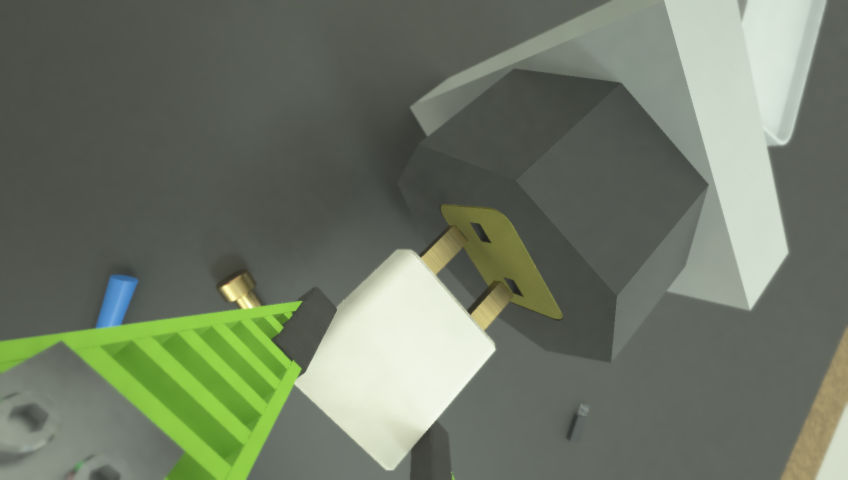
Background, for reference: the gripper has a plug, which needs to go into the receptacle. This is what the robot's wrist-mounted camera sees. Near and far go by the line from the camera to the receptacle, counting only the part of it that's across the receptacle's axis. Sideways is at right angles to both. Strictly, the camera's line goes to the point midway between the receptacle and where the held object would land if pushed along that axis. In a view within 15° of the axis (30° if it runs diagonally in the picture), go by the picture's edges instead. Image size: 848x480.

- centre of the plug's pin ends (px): [482, 260]
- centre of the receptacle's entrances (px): [497, 260]
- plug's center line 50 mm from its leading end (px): [356, 393]
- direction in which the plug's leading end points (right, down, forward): [0.69, -0.67, 0.28]
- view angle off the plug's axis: 70 degrees
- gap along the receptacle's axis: 4.1 mm
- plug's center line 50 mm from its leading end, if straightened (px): [351, 389]
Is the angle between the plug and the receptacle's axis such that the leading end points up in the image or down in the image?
up
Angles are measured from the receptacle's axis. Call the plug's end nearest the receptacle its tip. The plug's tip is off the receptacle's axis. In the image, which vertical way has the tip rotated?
Up
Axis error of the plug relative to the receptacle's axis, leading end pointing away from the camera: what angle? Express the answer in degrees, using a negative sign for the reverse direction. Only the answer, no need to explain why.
-1
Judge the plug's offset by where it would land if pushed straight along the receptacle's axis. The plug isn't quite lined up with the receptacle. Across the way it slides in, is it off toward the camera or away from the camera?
toward
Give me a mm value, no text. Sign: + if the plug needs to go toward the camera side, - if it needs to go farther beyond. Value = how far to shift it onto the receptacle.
-2.0
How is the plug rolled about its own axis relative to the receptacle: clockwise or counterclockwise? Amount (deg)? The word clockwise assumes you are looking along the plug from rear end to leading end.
counterclockwise, 12 degrees
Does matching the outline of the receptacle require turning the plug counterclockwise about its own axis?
no
